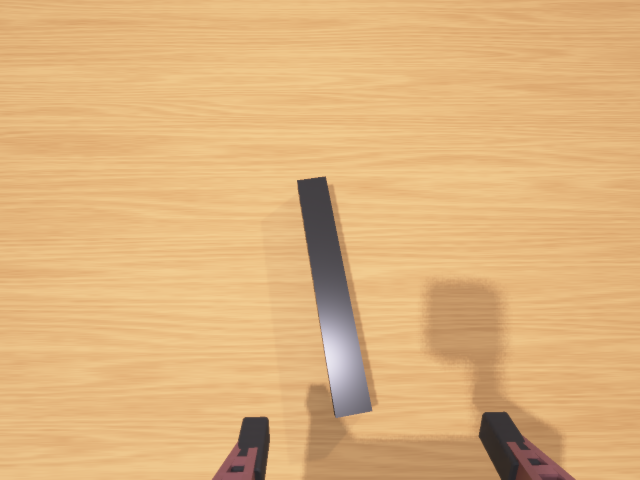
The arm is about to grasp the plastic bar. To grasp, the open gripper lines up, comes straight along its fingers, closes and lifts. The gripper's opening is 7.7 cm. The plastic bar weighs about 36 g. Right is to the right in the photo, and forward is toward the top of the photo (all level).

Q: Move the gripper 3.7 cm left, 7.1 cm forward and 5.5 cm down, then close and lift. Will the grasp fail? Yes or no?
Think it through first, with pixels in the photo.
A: Open fingertips: (222, 278) and (355, 276)
Their height above the table: 1.0 cm
Way in: clear.
The fingers overlap it by 1.2 cm from their tips.
Width at the pads: 1.8 cm
Once gripped, the pads press on it head-on.
Weight: about 36 g
Center of mass: (329, 285)
The pads can hold that.
Answer: No
